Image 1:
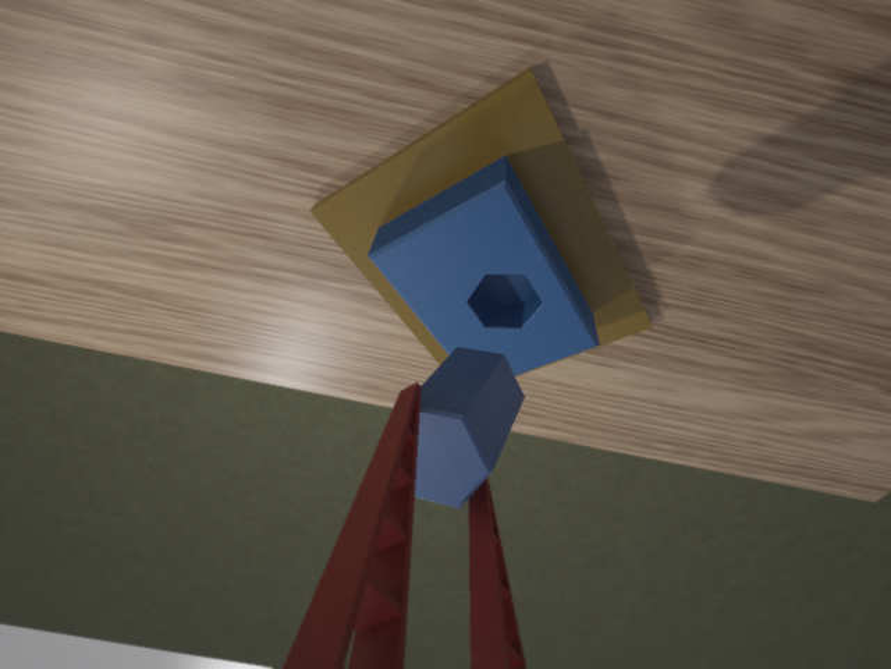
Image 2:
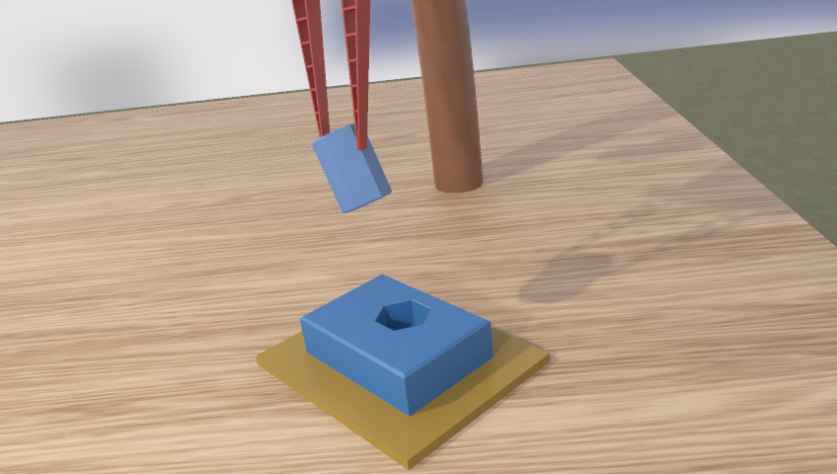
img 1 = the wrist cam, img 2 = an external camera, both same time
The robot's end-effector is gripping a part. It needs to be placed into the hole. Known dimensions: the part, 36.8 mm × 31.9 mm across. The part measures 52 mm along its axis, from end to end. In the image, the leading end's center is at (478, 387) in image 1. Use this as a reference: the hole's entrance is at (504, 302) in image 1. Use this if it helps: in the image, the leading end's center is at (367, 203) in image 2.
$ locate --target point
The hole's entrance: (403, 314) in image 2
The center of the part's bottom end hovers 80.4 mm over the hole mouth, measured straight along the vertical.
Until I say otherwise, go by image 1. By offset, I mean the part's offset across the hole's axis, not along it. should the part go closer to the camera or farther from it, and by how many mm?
farther from the camera, 18.6 mm

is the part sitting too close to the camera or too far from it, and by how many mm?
too close to the camera, 18.6 mm
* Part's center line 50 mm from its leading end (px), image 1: (434, 455)
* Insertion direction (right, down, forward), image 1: [0.09, -0.65, 0.76]
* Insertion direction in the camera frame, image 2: [0.11, 0.90, 0.43]
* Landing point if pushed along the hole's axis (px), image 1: (484, 273)
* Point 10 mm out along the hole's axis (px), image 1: (504, 314)

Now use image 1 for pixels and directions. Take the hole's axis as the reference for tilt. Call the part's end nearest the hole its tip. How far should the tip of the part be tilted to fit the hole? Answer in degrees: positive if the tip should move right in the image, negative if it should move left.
-13°

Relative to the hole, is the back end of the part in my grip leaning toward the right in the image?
No

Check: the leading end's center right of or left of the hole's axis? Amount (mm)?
Left, 10.8 mm
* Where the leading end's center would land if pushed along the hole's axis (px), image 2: (383, 304)

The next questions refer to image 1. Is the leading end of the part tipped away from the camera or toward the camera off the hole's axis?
Away
